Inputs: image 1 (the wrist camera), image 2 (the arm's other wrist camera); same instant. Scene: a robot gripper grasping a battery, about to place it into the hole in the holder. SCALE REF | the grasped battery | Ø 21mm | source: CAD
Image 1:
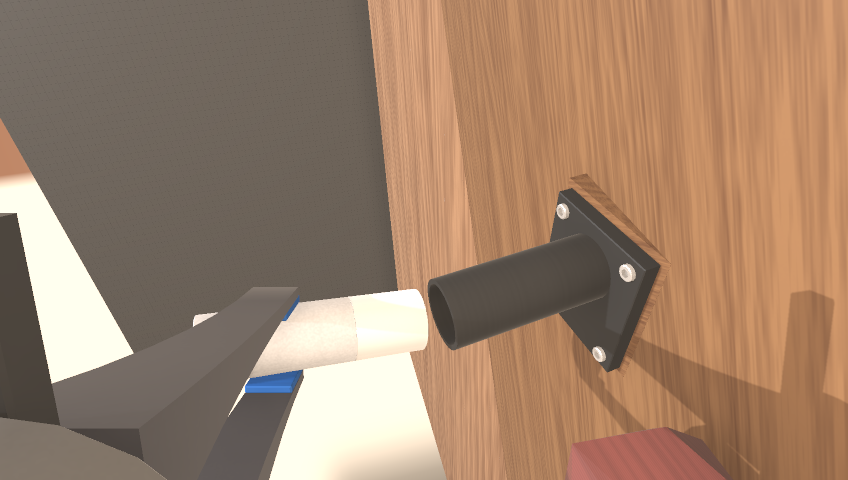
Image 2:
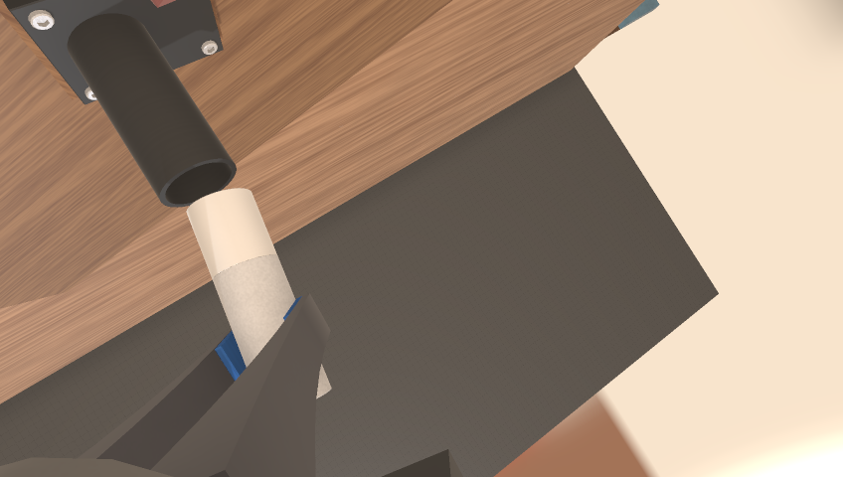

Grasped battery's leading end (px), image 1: (418, 318)
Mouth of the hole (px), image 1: (441, 314)
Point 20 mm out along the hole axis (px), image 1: (386, 332)
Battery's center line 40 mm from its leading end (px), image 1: (300, 335)
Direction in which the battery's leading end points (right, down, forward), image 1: [0.94, -0.08, 0.33]
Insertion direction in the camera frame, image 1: [0.93, -0.26, 0.27]
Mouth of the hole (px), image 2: (199, 183)
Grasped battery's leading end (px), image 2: (219, 202)
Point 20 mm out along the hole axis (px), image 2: (231, 233)
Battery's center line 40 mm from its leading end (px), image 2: (264, 314)
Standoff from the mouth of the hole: 7.3 mm
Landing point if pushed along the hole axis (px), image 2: (208, 184)
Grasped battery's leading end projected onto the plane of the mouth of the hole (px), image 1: (438, 312)
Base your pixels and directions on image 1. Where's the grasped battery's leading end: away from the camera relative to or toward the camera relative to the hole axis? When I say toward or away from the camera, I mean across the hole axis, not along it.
Away
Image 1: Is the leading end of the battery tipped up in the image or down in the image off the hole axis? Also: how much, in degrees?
Down, 10 degrees
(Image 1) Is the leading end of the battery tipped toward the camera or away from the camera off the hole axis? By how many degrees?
Away, 5 degrees
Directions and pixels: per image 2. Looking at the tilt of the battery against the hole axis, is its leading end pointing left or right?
Right
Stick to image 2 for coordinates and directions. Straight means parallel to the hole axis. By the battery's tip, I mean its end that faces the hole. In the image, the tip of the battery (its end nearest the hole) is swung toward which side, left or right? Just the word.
right
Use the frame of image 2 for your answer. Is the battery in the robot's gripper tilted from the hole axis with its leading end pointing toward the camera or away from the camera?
Toward
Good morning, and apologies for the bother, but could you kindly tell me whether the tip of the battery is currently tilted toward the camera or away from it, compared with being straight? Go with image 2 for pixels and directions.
Toward
